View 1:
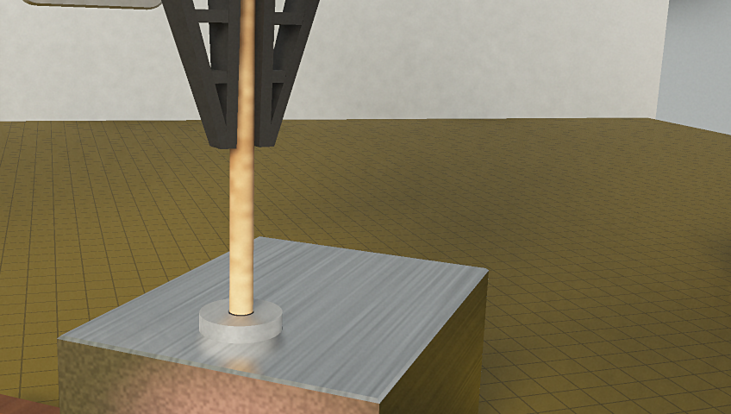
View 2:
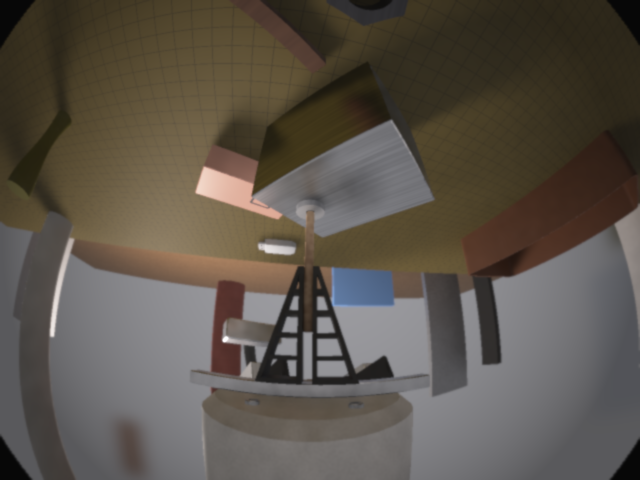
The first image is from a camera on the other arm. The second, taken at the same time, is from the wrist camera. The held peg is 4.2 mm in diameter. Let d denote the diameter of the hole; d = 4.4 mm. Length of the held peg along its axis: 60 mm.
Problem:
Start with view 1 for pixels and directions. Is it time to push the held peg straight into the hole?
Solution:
Yes. It's lined up and straight, so guide it straight in.
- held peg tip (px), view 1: (241, 310)
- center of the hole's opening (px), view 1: (241, 311)
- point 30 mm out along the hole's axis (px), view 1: (242, 146)
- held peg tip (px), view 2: (310, 213)
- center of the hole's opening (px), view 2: (310, 212)
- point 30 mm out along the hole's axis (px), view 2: (308, 267)
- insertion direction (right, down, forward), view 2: [0.00, -0.91, 0.42]
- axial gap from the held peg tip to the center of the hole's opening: 0 mm
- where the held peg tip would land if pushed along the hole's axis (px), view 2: (310, 212)
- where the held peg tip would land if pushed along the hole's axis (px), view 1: (241, 311)
